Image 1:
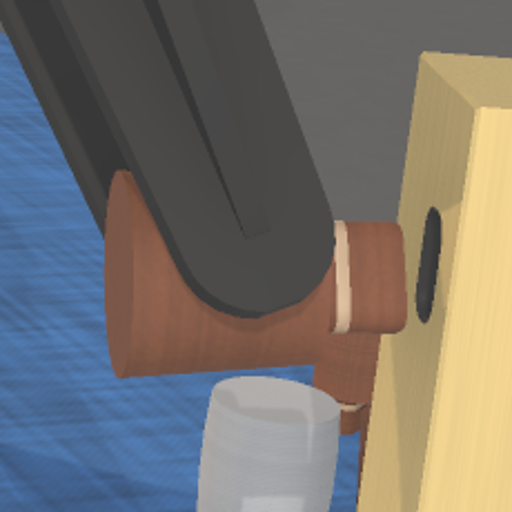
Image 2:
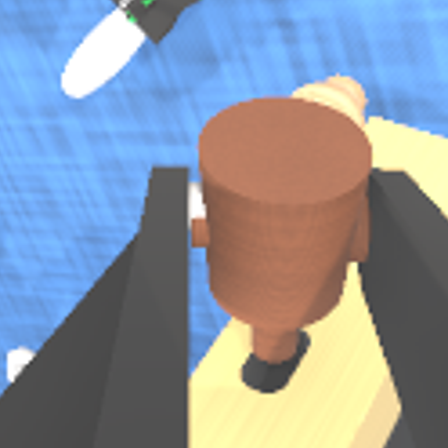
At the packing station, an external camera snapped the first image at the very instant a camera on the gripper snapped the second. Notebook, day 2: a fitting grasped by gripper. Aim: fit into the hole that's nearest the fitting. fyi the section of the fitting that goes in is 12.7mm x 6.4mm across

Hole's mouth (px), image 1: [428, 265]
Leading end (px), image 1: [399, 277]
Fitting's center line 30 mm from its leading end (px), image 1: [137, 274]
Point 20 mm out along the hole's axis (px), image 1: [256, 252]
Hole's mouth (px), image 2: [275, 357]
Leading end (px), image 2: [272, 331]
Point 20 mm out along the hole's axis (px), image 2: [279, 256]
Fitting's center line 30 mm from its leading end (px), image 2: [284, 161]
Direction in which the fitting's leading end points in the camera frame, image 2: [-0.07, 0.81, 0.58]
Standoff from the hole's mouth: 3.6 mm
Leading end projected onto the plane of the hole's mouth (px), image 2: [272, 347]
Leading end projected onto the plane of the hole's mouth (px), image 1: [429, 279]
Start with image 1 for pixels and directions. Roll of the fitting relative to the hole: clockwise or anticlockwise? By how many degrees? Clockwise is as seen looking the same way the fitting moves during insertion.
Anticlockwise, 29 deg
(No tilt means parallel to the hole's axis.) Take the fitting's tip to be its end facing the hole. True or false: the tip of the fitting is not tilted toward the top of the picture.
False
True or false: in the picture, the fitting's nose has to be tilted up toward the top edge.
False
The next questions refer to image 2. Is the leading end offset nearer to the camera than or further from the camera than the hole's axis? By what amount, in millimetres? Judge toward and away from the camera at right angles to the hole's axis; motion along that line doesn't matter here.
Further, 1.7 mm
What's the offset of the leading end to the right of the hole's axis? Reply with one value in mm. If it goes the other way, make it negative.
-0.6
